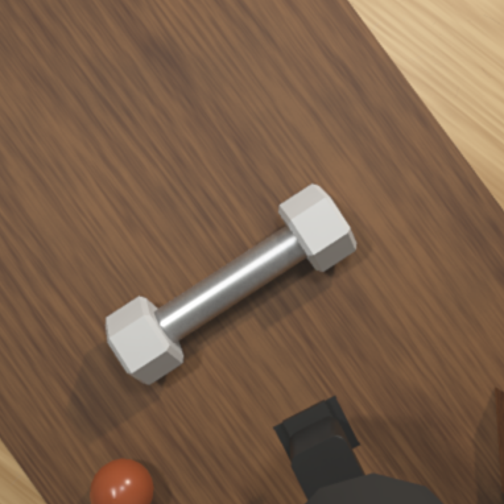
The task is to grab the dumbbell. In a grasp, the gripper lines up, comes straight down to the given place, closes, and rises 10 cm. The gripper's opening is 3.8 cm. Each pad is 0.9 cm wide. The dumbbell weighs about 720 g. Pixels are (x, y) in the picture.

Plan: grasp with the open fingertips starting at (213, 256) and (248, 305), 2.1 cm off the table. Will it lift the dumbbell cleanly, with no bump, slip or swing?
Yes
